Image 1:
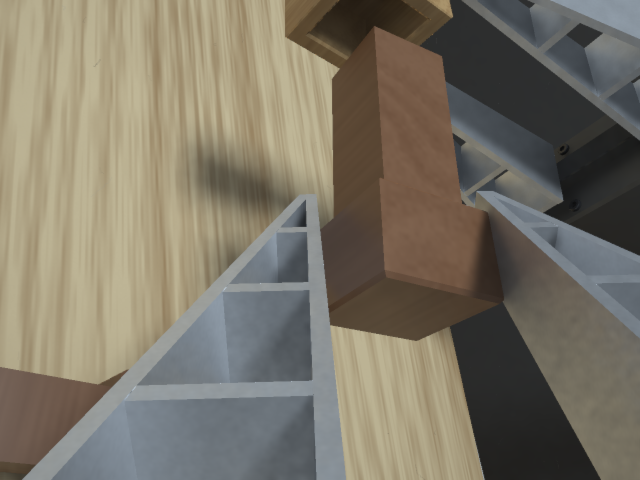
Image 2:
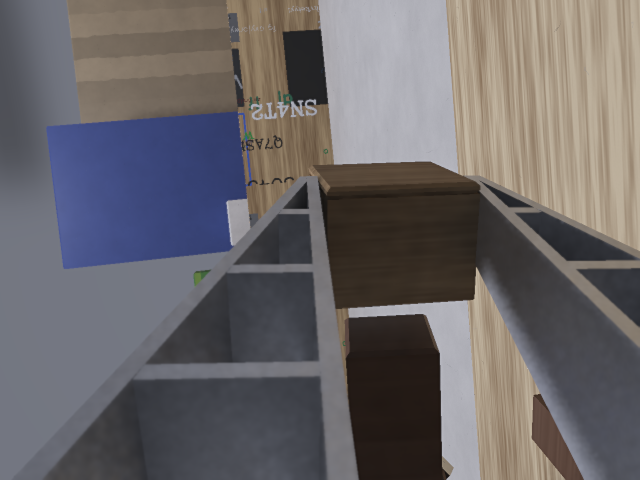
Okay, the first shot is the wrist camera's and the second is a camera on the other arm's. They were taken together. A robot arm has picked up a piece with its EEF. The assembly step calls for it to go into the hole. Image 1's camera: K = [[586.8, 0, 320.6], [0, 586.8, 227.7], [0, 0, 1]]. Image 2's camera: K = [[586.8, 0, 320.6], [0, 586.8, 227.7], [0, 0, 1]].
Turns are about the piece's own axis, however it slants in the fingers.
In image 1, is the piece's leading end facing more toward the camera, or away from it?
away
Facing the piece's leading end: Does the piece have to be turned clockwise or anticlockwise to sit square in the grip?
clockwise
